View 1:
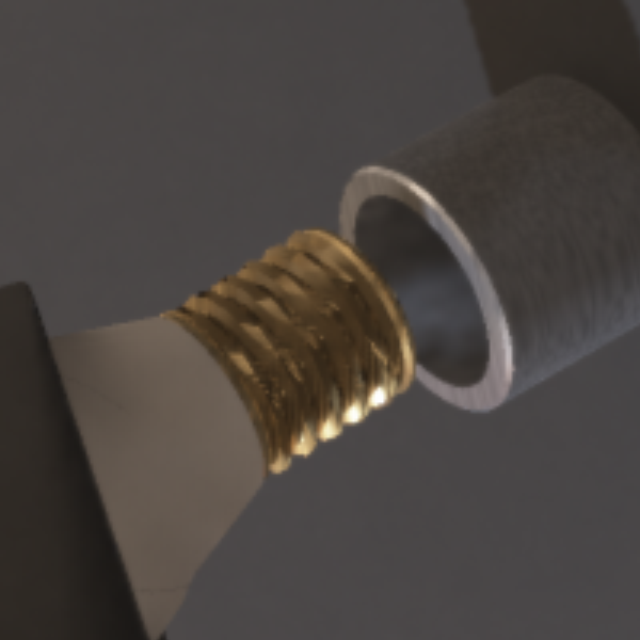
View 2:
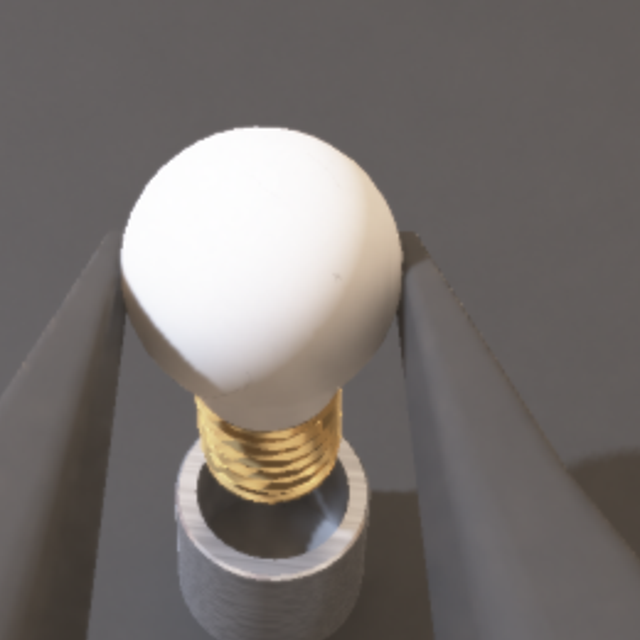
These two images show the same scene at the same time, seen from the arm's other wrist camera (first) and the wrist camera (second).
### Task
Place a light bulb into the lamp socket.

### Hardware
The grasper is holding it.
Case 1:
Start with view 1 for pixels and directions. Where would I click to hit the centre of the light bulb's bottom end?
(358, 307)
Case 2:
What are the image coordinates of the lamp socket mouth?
(419, 292)
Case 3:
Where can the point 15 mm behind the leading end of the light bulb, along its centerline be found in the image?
(221, 393)
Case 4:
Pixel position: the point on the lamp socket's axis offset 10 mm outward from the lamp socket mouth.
(326, 344)
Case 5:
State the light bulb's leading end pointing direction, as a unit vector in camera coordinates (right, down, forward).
[0.82, -0.47, 0.32]
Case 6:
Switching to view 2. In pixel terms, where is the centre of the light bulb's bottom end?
(271, 444)
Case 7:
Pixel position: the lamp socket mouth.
(272, 489)
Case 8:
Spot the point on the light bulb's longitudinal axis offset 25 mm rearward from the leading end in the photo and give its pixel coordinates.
(264, 325)
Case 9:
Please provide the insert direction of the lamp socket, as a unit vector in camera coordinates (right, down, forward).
[0.00, 0.68, 0.73]
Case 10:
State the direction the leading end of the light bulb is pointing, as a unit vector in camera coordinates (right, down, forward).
[0.04, 0.67, 0.74]
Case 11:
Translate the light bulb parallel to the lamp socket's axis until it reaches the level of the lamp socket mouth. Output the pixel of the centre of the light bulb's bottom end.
(270, 462)
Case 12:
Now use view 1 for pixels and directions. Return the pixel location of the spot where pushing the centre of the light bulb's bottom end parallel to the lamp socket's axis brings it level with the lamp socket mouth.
(396, 286)
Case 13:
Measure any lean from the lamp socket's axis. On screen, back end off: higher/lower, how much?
Lower, 3°
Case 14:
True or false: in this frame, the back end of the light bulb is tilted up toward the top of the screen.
False
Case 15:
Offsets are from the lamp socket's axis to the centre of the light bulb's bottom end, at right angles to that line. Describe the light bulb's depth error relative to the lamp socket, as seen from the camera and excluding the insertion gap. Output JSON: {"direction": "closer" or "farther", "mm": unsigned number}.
{"direction": "farther", "mm": 3.6}
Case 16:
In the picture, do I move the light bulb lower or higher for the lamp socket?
Move it lower in the picture.
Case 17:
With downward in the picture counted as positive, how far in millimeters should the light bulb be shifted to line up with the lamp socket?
+1.4 mm
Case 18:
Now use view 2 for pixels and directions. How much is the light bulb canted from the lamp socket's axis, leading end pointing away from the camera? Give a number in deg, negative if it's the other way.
1
